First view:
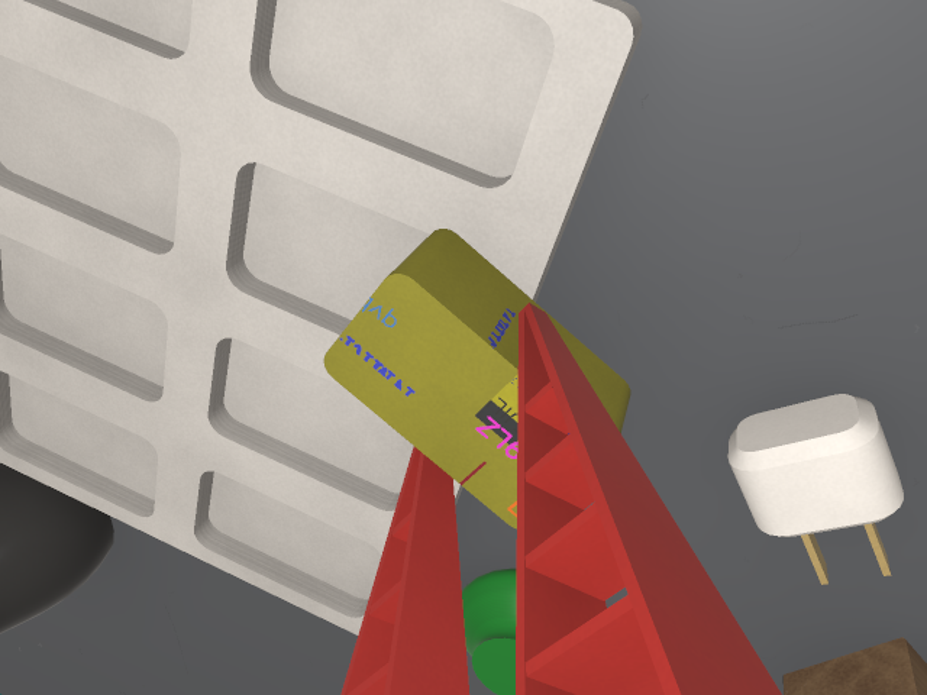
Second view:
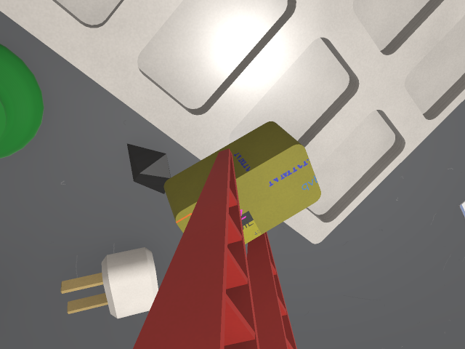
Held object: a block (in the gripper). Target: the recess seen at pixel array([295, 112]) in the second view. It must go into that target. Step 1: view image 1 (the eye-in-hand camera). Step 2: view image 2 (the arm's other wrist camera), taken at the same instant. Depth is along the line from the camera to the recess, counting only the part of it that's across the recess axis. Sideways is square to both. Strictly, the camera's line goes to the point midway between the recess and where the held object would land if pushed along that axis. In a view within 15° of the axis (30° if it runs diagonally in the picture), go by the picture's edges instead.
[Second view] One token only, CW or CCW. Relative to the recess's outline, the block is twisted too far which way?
CW
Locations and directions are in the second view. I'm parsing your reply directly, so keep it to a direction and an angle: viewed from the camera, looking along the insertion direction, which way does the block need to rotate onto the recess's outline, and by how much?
counterclockwise 20°
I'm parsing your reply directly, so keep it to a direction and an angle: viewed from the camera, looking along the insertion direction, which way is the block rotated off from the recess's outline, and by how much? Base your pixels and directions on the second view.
clockwise 20°
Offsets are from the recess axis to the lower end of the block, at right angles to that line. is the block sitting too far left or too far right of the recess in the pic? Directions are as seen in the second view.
too far left
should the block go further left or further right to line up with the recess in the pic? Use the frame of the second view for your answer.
further right
